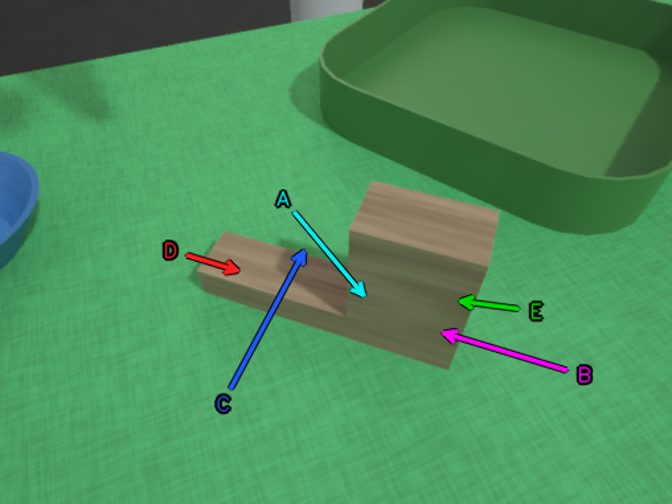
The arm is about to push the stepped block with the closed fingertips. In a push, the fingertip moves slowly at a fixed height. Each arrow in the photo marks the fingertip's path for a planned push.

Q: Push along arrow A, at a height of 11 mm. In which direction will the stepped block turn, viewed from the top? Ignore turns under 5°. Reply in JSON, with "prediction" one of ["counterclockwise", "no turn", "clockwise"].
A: {"prediction": "counterclockwise"}
